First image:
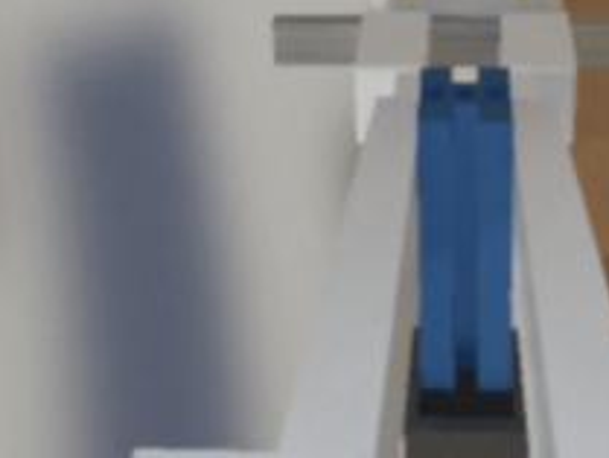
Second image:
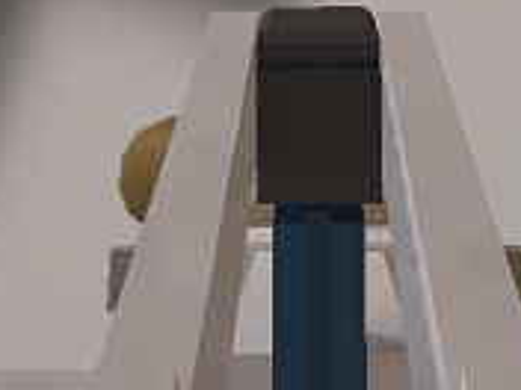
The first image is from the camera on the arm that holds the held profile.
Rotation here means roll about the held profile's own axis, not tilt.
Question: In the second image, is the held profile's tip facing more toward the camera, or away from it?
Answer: toward
